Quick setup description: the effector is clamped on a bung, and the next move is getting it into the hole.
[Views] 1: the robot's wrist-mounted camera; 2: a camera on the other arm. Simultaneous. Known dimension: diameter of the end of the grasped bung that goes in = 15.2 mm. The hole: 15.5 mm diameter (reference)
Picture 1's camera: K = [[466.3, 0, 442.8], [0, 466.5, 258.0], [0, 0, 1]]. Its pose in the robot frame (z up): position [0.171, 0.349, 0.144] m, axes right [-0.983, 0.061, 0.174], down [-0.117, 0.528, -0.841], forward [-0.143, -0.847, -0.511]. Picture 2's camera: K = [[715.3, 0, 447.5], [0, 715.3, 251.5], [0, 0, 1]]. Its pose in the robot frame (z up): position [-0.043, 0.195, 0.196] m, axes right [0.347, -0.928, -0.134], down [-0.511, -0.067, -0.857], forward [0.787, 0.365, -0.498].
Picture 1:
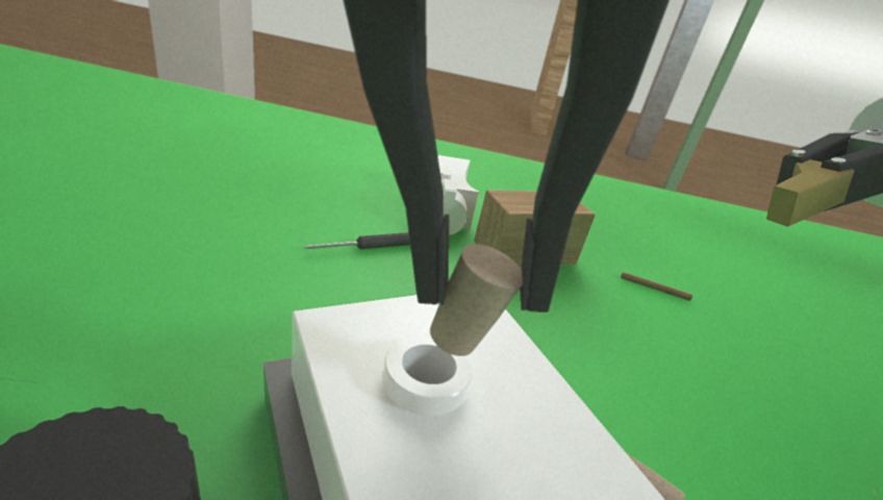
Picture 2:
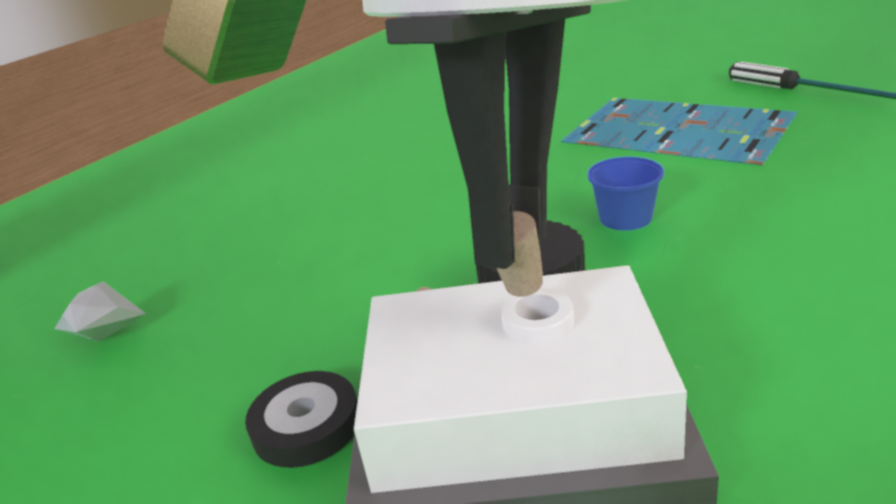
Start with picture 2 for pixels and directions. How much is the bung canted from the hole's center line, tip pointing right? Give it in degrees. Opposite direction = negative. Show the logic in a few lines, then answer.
Tip at [523, 282]
10 mm back along its center line: [518, 261]
If it were straight, that would be at [521, 257]
The difference has a component of 3.4 px left
At about 3.08 px/mm, that's 3.4 / 3.08 = 1.1 mm
Its top leans asin(1.1 / 10) = 6° that way, so its tip points right
So: 6
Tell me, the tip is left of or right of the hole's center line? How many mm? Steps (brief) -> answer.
Tip at [523, 282], hole at [536, 307]
Gap along the axis ≈ 12.3 mm
Pushed straight in, it lands at [526, 312]
Its miss has a component of 10.5 px left
Scale that way ≈ 2.92 px/mm
Offset = 10.5 / 2.92 = 3.6 mm
So: left, 3.6 mm
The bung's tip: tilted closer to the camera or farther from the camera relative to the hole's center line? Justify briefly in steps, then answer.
If it were straight, the bung would be seen about 57° from end-on
It's seen about 46° from end-on
Its top leans 57 - 46 = 11° closer to the camera, so its tip points farther from the camera
So: farther
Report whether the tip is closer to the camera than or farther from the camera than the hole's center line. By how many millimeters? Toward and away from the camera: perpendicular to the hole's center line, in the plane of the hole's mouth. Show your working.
Picture 2: tip at [523, 282], hole at [536, 307]
Picture 1: tip at [452, 337], hole at [429, 363]
Let g be the gap along the axis, d the offset away from picture 2's camera, and s the offset to the right in picture 2
s ≈ -3.6 mm
In picture 2 it looks 8.3 mm out along the axis: 0.82 g + 0.57 d + 0.01 s = 8.3
In picture 1 it looks 4.4 mm across the axis (right is positive): -0.88 d - 0.48 s = 4.4
Solving: g = 12.3 mm, d = -3.0 mm
So: closer, 3.0 mm
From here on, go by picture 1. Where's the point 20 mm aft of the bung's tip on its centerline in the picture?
[485, 279]
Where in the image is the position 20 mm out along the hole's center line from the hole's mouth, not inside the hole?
[442, 306]
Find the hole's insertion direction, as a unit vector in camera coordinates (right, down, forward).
[-0.17, 0.84, 0.51]
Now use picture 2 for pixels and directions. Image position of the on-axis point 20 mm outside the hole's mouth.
[532, 257]
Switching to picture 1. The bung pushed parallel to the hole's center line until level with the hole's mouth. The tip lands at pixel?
[444, 371]
